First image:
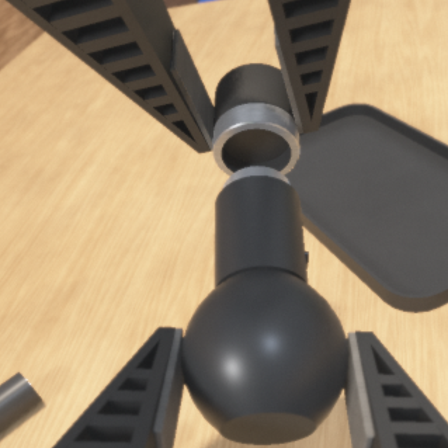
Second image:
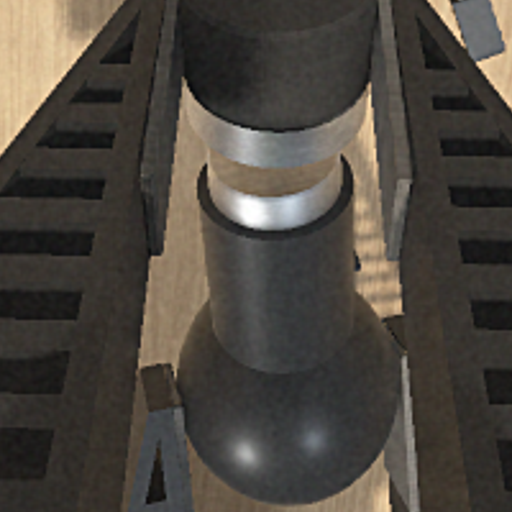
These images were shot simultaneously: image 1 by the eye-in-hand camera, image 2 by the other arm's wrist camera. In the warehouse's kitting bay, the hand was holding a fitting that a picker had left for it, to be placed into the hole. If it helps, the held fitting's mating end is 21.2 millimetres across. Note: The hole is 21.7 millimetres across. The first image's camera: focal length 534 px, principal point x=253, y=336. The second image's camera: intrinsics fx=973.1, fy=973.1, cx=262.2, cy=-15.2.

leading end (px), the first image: x=256, y=191
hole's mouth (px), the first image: x=256, y=155
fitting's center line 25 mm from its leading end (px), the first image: x=259, y=258
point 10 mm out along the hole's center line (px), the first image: x=256, y=181
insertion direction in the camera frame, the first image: [0.00, -0.92, 0.39]
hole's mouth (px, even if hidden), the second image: x=276, y=102
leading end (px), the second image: x=273, y=152
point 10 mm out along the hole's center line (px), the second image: x=275, y=149
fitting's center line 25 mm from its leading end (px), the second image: x=280, y=263
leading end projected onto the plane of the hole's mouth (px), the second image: x=274, y=94
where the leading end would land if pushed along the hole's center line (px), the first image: x=256, y=158
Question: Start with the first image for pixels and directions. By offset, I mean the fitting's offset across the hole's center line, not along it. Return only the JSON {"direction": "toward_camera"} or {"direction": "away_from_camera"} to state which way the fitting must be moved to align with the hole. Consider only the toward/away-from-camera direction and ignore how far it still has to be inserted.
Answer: {"direction": "toward_camera"}
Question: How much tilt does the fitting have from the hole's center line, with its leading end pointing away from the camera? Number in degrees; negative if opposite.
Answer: 6
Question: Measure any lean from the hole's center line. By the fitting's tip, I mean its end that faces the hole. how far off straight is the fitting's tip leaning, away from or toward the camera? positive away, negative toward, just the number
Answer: +6°
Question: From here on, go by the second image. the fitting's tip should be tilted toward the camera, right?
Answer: yes
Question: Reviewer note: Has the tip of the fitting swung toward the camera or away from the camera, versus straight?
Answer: The tip has swung 6° away from the camera.
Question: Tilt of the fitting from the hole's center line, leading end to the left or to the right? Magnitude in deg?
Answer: 3 degrees left
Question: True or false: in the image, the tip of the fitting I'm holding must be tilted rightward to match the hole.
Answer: True
